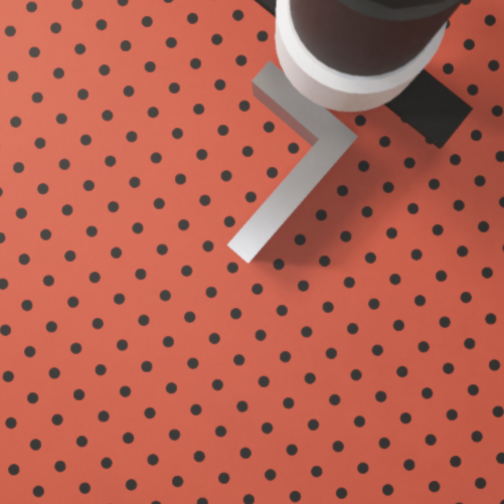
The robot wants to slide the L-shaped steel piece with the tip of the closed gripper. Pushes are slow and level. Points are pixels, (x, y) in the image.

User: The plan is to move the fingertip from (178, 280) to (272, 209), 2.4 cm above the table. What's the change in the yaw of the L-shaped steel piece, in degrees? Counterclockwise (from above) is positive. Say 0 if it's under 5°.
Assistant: 12
